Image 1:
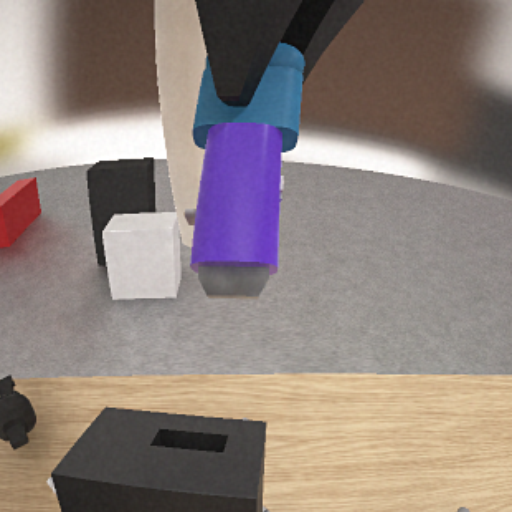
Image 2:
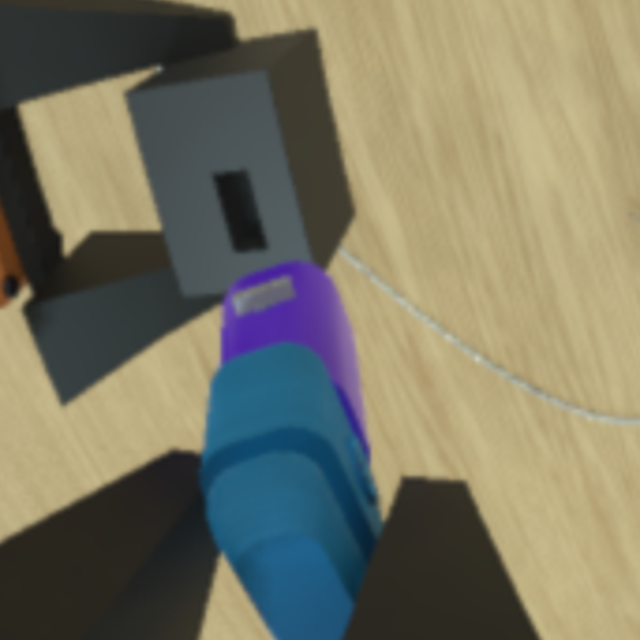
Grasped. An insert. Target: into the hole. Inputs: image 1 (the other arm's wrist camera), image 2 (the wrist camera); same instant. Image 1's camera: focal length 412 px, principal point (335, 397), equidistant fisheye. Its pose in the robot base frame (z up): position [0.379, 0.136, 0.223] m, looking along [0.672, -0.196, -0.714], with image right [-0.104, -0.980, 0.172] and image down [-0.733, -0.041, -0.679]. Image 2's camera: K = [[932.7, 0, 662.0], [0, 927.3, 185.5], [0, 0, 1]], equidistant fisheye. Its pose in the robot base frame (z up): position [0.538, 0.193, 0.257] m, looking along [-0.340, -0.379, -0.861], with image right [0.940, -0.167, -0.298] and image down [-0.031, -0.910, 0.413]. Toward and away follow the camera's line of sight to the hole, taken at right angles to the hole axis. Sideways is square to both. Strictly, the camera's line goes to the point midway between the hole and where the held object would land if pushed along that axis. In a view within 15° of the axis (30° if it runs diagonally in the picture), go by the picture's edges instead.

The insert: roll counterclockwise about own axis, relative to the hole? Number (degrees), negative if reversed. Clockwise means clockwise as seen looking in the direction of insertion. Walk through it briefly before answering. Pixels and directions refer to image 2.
Across its tip, its midline runs from (273, 315) to (303, 305)
Matched to the hole, that would run from (273, 314) to (304, 307)
So it's rolled about 5° counterclockwise
=> 5
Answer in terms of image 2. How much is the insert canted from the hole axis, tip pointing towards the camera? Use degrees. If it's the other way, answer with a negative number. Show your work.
Tip at (288, 310)
50 mm back along its center line: (301, 524)
If it were straight, that would be at (160, 569)
The difference has a component of 90.6 px closer to the camera
At about 6.84 px/mm, that's 90.6 / 6.84 = 13.2 mm
Its rear end leans asin(13.2 / 50) = 15° that way, so its tip points farther from the camera
=> -15
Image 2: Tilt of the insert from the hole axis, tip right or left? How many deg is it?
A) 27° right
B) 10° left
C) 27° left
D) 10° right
B
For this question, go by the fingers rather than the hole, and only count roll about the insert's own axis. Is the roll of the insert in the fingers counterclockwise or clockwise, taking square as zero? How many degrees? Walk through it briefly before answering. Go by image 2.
Across its tip, its midline runs from (273, 315) to (303, 305)
Square in the fingers, that would run from (272, 311) to (304, 310)
So it's rolled about 18° counterclockwise
=> Counterclockwise, 18°
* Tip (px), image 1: (233, 297)
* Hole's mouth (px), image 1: (189, 440)
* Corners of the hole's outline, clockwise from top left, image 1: (159, 428), (228, 435), (223, 452), (150, 445)
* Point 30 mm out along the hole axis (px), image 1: (189, 282)
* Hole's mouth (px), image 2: (240, 212)
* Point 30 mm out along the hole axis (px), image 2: (171, 302)
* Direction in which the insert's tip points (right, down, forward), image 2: [-0.38, -0.26, 0.89]
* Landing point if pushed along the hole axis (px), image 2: (330, 233)
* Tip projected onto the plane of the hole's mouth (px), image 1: (228, 408)
